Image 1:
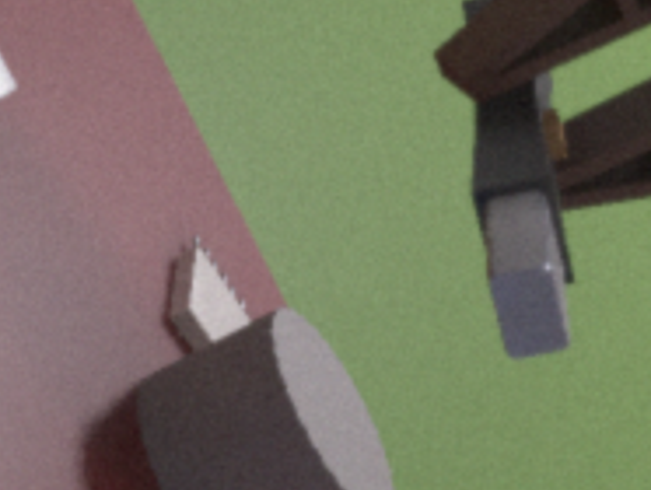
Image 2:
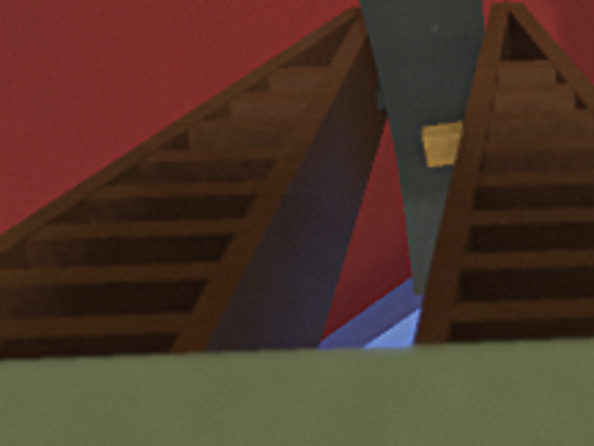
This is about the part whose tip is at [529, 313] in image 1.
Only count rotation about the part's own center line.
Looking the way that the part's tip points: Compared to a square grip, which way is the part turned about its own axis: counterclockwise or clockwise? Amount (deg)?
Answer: counterclockwise, 7 degrees

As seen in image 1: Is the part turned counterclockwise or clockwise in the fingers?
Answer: clockwise

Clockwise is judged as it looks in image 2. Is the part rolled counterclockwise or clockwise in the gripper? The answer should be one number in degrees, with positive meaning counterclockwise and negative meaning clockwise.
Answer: 7

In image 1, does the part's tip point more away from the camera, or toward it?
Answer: toward

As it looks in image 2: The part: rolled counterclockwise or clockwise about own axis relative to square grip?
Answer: counterclockwise
